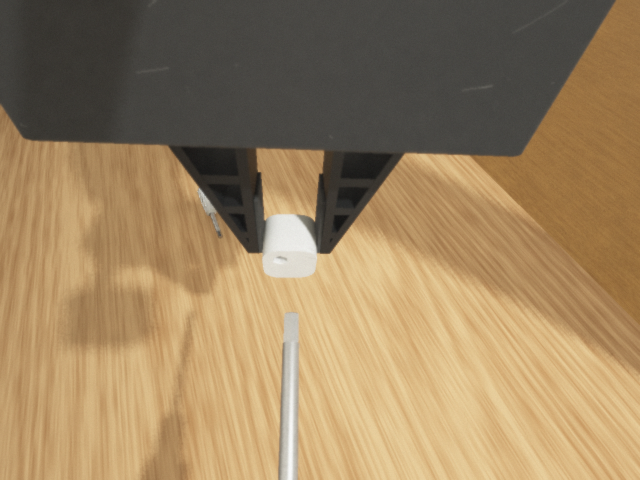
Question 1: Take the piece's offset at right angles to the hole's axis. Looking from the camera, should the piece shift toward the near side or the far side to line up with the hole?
Far side
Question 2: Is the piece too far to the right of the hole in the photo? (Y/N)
Y
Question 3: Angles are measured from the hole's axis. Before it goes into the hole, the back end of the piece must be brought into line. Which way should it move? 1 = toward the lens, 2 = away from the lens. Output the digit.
1
